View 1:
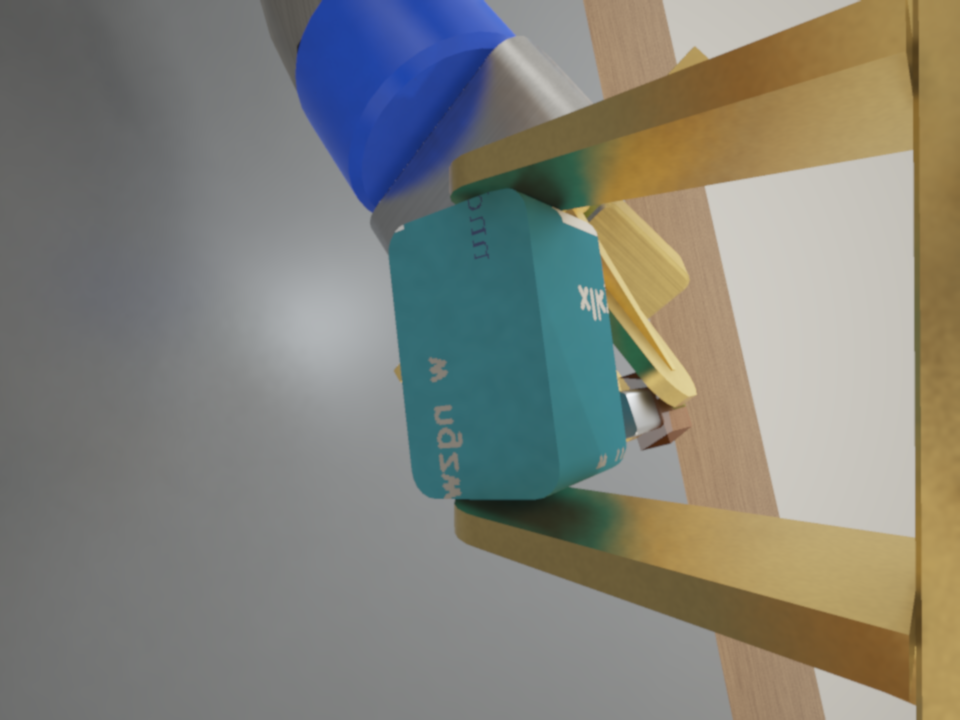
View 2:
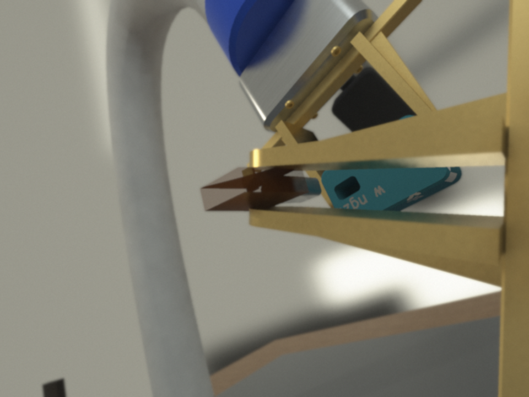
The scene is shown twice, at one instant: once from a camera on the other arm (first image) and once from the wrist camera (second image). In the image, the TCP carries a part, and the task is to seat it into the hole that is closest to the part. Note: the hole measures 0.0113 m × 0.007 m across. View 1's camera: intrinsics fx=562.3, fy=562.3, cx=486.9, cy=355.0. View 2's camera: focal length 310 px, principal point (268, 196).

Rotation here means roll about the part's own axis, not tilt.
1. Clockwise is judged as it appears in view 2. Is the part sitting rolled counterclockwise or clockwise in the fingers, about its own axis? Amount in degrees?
Counterclockwise, 20°
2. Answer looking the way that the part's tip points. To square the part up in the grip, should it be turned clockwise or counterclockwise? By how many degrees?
Clockwise, 20°
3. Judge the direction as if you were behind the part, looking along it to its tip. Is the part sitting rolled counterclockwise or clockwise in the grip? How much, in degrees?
Counterclockwise, 20°
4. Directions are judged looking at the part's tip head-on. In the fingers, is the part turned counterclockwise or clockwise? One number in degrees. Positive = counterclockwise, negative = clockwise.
-20
